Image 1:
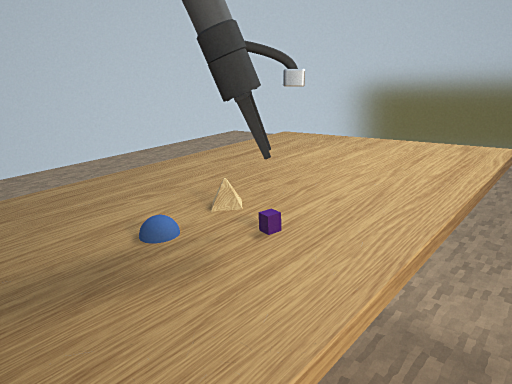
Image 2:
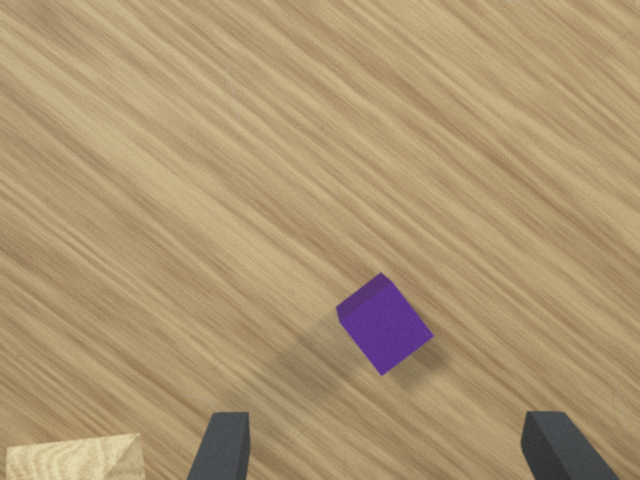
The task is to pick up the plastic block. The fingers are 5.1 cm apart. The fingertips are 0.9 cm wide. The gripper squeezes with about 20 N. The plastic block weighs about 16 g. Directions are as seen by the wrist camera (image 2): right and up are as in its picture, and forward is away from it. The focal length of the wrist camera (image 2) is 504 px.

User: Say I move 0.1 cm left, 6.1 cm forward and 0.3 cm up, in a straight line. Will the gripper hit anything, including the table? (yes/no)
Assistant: no

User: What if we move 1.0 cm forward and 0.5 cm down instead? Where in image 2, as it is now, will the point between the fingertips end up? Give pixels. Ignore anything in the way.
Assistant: (380, 435)

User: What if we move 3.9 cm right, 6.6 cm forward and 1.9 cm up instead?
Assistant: (481, 290)

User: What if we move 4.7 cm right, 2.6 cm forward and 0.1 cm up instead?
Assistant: (568, 381)

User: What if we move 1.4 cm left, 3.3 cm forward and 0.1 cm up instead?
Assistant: (312, 375)
